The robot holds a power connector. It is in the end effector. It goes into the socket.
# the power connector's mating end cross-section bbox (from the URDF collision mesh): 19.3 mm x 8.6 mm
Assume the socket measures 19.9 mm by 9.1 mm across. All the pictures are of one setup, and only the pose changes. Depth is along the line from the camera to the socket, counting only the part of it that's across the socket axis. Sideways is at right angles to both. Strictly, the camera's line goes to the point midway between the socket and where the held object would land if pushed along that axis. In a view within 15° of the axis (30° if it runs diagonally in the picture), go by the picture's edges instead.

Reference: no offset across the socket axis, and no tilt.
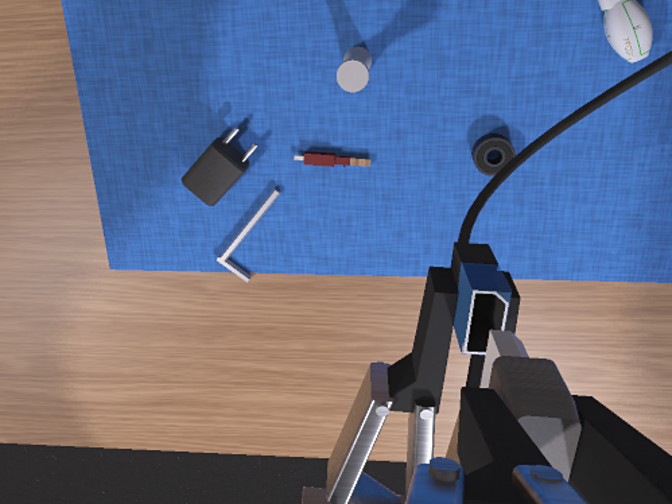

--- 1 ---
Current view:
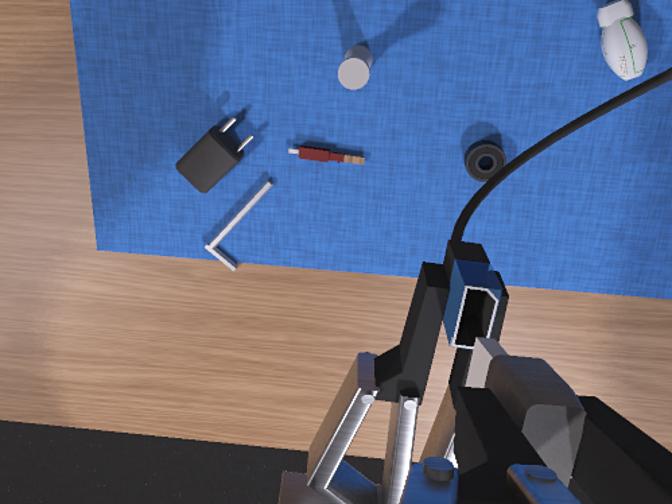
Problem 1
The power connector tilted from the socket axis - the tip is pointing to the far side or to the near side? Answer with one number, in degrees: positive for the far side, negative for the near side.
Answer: 3.9

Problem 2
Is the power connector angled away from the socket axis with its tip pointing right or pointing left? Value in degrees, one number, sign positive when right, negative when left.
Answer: -11.2

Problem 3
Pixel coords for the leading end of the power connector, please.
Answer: (483, 371)

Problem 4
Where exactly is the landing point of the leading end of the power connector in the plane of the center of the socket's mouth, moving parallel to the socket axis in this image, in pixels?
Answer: (467, 321)

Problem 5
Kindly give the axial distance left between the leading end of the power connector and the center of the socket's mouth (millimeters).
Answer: 24 mm

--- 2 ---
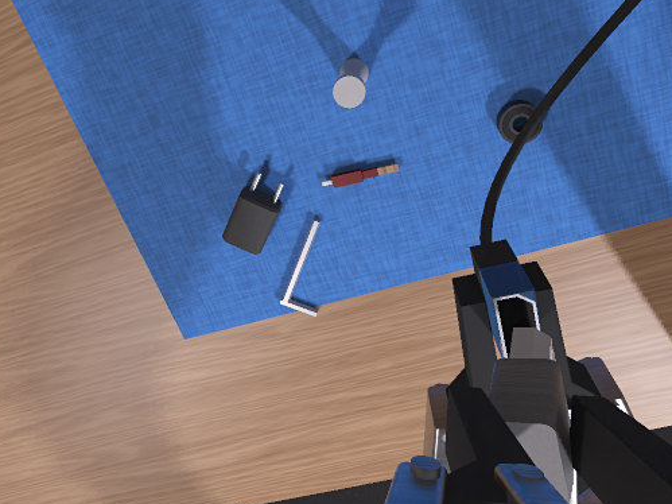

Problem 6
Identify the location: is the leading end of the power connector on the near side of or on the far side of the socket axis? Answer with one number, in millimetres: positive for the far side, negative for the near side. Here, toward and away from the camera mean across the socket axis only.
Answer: 3

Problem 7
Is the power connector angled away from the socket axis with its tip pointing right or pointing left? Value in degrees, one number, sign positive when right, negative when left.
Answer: 19.0

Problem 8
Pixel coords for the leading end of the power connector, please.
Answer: (537, 357)

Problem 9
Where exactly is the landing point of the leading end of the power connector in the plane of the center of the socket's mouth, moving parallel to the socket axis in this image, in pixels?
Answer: (527, 336)

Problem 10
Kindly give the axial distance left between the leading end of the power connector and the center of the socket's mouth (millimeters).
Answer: 9 mm

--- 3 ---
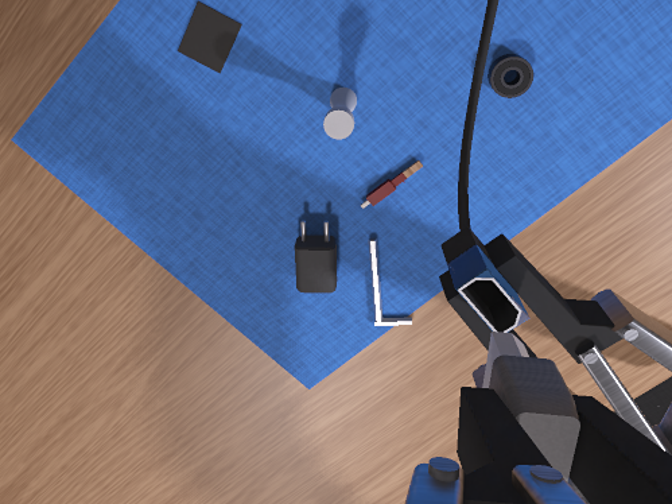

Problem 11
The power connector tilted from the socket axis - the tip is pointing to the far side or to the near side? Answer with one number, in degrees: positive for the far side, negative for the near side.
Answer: 2.3

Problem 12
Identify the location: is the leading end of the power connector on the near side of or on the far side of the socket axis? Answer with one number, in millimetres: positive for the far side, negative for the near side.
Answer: 1

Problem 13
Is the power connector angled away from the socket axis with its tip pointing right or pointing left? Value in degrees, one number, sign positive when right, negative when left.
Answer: 0.3

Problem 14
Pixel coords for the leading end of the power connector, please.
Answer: (502, 364)

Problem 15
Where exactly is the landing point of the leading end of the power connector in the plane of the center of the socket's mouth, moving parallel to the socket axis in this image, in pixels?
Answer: (482, 311)

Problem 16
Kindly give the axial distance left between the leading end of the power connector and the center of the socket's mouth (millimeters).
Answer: 26 mm

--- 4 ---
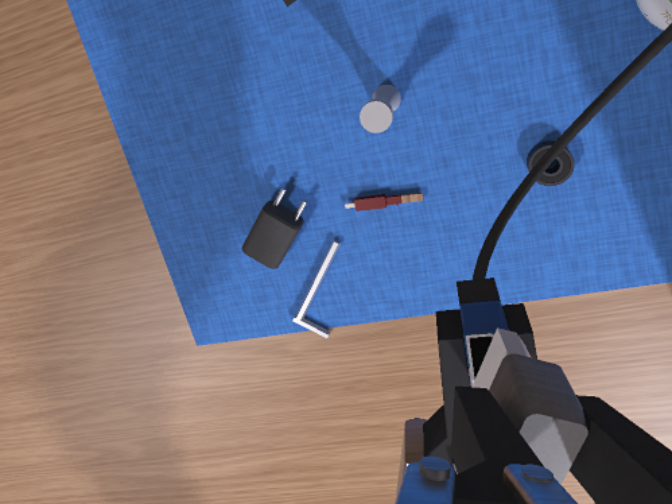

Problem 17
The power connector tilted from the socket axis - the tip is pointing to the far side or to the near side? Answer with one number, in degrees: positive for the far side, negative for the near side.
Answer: -4.0

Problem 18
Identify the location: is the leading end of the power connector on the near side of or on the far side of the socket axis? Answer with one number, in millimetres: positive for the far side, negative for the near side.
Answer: -2

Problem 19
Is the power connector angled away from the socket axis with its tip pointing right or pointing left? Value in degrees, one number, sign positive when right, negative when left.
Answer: -5.1

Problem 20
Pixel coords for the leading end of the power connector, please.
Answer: (499, 361)

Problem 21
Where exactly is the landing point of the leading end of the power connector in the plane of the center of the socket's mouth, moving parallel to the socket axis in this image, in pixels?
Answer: (499, 359)

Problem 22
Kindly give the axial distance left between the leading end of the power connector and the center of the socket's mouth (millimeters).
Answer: 1 mm

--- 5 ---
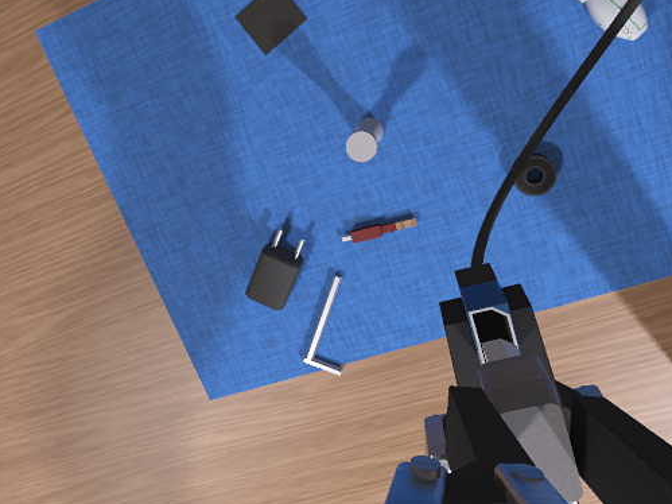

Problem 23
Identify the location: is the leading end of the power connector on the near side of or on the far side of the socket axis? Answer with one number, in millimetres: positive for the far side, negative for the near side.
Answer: 3

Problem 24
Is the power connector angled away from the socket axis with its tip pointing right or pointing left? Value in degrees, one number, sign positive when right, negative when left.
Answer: -0.5

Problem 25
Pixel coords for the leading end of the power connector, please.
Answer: (506, 371)

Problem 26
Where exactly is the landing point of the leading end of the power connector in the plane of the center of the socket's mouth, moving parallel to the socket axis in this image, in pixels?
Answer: (499, 351)

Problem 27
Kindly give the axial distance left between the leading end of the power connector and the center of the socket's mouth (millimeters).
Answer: 11 mm

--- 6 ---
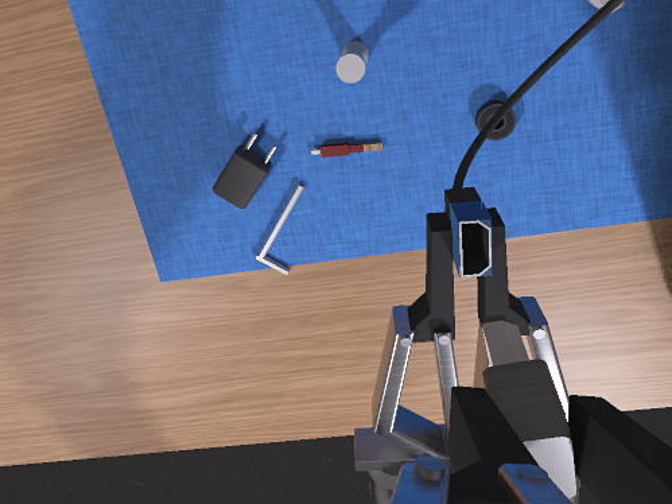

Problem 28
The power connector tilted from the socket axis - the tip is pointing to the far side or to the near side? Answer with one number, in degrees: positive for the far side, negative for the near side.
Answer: -13.3

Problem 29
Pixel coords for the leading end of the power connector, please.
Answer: (503, 345)

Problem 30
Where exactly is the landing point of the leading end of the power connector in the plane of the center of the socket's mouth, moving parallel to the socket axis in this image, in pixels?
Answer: (464, 249)

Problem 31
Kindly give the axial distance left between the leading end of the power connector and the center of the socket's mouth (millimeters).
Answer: 56 mm

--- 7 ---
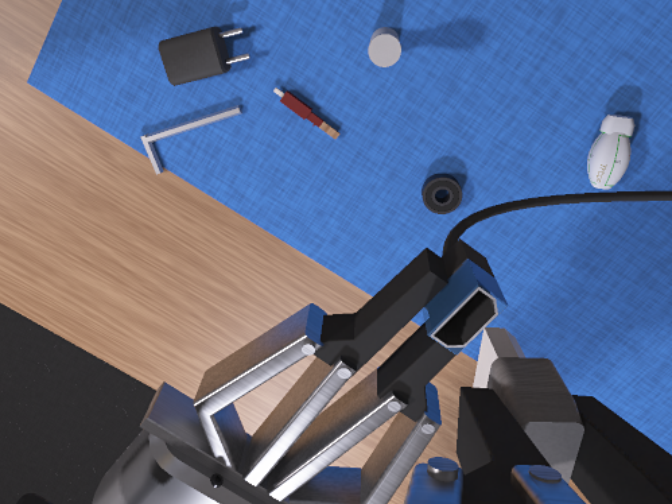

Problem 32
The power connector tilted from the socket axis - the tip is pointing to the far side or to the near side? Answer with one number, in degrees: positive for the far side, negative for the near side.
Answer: -4.4

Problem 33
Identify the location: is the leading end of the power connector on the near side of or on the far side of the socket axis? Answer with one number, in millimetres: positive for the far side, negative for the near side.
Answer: 0

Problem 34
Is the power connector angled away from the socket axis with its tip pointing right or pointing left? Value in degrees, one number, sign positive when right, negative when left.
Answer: -2.8

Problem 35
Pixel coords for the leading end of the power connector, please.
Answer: (494, 357)

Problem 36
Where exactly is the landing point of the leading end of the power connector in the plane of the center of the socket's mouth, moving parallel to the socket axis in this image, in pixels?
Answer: (479, 317)

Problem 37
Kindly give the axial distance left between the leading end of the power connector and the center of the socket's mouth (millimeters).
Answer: 19 mm
